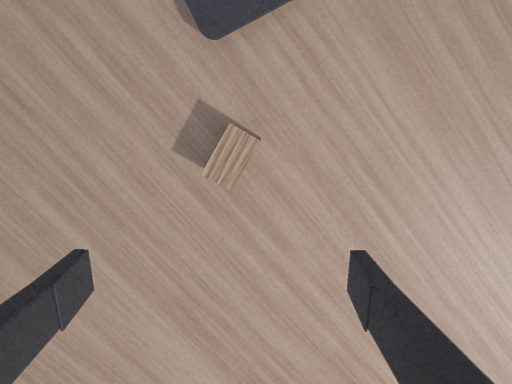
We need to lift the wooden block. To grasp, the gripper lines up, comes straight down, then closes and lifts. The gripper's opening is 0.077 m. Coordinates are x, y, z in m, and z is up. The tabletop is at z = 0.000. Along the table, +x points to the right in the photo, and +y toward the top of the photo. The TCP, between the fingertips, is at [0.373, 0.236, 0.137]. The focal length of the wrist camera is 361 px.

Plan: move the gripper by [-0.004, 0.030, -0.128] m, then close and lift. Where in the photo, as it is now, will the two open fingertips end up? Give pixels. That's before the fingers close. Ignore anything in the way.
[167, 121] and [292, 122]

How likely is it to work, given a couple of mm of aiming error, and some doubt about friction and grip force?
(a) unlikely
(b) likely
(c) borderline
a

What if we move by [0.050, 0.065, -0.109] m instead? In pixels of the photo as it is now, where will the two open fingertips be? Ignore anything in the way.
[257, 58] and [400, 59]

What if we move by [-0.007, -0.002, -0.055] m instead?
[129, 211] and [301, 212]

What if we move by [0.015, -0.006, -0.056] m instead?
[179, 220] and [349, 220]
